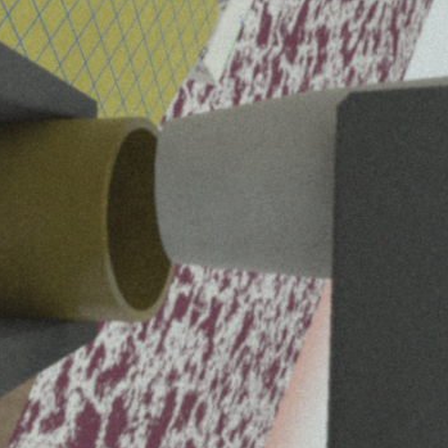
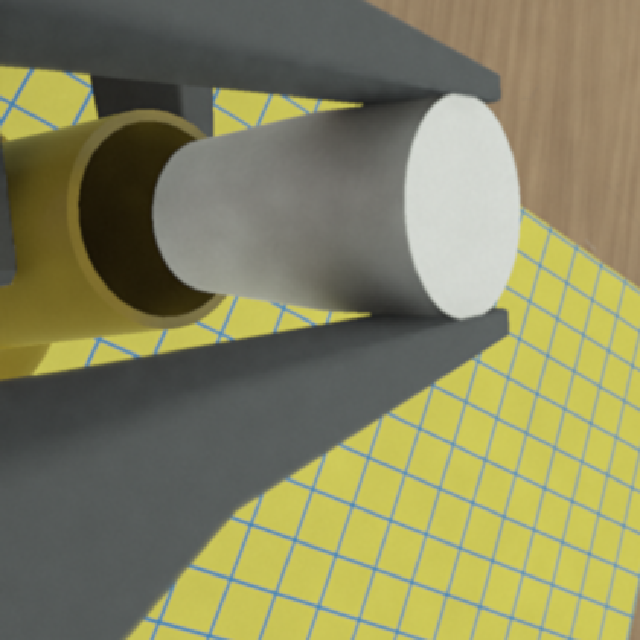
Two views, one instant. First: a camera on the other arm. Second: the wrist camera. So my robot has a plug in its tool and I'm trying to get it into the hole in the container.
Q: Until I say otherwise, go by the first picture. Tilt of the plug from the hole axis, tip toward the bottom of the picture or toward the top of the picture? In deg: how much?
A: down, 2.0 degrees
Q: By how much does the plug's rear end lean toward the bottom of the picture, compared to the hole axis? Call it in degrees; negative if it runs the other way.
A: -2.0
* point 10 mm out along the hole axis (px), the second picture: [226, 207]
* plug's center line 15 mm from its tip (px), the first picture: [289, 186]
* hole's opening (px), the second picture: [164, 218]
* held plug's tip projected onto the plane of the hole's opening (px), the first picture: [145, 191]
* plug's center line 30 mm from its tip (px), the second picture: [420, 208]
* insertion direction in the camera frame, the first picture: [-0.94, 0.00, 0.33]
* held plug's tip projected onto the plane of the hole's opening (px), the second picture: [187, 219]
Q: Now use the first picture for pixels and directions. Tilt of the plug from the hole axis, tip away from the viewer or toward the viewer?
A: toward
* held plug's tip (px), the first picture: [174, 191]
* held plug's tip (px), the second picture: [212, 215]
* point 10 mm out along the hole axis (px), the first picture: [217, 219]
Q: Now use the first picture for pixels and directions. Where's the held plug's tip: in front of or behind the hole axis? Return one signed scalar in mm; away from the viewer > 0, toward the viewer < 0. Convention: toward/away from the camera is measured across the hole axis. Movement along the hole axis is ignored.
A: 0.3
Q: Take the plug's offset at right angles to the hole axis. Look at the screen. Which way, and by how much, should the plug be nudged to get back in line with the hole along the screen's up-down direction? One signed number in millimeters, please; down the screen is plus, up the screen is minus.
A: +3.6 mm
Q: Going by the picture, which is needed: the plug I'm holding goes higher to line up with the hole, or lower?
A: lower
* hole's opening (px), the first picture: [144, 219]
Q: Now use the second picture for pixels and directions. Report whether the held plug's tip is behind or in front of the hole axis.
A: behind
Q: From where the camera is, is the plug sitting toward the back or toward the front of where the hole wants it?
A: back
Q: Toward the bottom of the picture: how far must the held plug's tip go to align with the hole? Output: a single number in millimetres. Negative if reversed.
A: -0.6
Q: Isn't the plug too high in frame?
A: No
